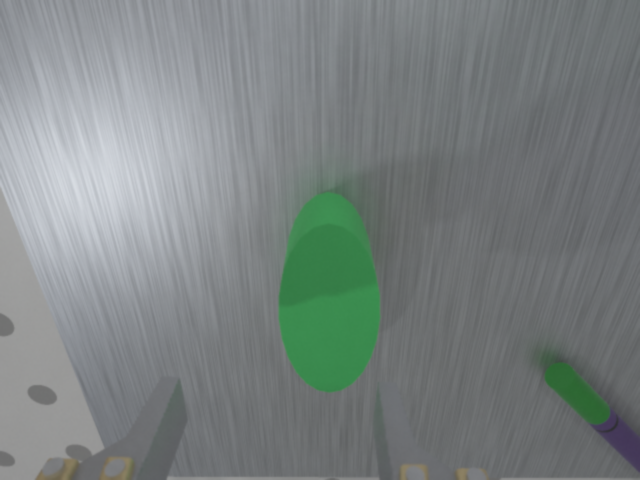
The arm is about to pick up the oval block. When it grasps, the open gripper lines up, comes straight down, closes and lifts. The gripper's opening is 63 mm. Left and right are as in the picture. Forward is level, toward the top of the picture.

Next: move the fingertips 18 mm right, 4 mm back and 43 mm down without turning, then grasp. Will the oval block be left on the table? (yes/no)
yes
